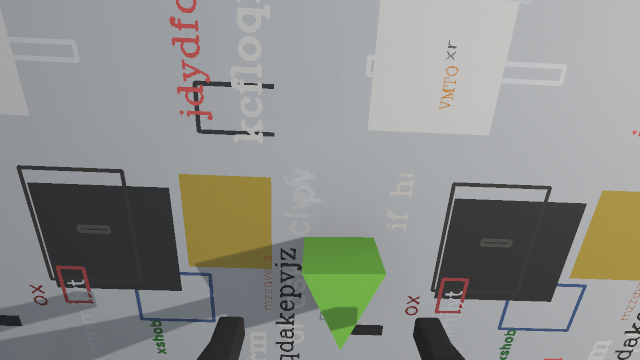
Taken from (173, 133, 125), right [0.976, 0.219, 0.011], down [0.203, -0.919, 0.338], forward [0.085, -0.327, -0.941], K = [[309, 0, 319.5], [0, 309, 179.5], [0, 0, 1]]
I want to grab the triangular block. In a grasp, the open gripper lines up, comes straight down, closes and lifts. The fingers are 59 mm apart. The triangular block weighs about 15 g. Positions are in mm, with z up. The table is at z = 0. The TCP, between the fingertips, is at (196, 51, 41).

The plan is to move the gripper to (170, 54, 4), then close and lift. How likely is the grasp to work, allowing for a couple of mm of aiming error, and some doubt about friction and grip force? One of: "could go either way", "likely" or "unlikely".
unlikely

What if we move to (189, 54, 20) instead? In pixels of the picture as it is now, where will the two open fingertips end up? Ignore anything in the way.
(239, 277) and (384, 278)

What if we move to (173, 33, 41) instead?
(175, 354) and (339, 355)

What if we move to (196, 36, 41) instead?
(238, 359) and (399, 359)

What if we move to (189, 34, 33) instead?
(226, 340) and (377, 340)

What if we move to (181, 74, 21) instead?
(224, 233) and (378, 235)
